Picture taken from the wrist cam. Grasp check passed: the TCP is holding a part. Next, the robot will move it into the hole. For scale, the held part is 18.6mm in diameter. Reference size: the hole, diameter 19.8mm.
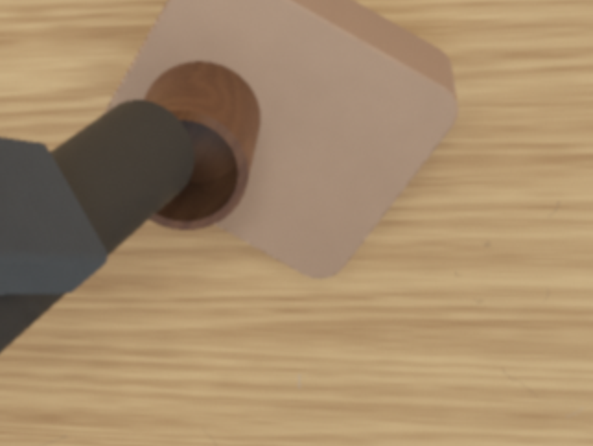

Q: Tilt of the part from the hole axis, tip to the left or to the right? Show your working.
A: Tip at (144, 151)
20 mm back along its center line: (90, 194)
If it were straight, that would be at (123, 200)
The difference has a component of 33.7 px to the left
At about 6.26 px/mm, that's 33.7 / 6.26 = 5.4 mm
Its rear end leans asin(5.4 / 20) = 16° that way, so its tip points to the right
Final answer: right
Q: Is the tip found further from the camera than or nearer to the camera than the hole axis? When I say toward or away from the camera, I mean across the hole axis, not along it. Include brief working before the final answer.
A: Tip at (144, 151), hole at (181, 171)
Gap along the axis ≈ 4.5 mm
Pushed straight in, it lands at (148, 140)
Its miss has a component of 17.5 px nearer to the camera
Scale that way ≈ 5.16 px/mm
Offset = 17.5 / 5.16 = 3.4 mm
Final answer: nearer
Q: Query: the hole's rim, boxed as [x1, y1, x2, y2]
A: [127, 120, 237, 221]
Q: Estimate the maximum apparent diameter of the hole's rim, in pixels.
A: 112
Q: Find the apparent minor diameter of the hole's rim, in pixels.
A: 101
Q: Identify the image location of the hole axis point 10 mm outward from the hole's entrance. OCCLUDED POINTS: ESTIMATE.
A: (173, 195)
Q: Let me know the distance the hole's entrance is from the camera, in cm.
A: 21.4 cm
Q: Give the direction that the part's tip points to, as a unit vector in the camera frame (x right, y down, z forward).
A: [0.51, -0.41, 0.75]
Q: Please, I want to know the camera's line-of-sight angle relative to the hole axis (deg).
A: 25
